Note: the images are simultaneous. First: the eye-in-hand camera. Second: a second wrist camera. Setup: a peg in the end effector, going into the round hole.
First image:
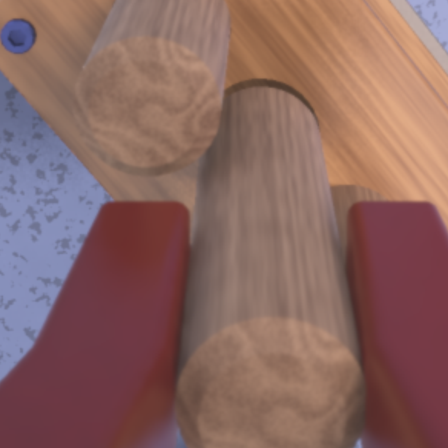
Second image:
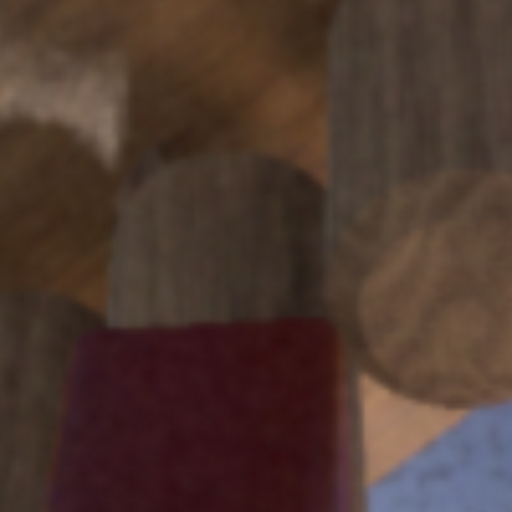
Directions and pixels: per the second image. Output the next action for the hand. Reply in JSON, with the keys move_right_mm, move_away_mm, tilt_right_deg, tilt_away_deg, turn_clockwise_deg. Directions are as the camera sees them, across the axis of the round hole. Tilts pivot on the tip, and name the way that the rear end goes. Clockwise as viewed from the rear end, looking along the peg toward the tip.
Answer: {"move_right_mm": 0.0, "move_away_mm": 0.0, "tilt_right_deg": -2, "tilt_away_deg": -1, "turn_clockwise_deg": 0}
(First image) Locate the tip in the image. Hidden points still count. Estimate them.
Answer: (260, 138)
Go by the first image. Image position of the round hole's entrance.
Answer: (260, 134)
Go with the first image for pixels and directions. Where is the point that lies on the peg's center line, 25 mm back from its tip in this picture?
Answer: (263, 219)
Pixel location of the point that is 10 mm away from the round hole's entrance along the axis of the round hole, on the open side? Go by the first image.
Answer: (259, 165)
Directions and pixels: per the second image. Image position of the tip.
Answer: (233, 238)
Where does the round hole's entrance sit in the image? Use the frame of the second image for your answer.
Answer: (233, 227)
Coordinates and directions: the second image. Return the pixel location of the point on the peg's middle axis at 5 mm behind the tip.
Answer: (232, 278)
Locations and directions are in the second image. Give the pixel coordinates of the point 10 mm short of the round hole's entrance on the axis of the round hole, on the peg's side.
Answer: (227, 305)
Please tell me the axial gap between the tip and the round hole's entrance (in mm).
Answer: 1 mm
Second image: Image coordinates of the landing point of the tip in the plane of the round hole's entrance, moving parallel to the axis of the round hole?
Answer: (233, 227)
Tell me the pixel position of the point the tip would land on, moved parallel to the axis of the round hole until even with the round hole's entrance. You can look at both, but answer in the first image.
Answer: (260, 134)
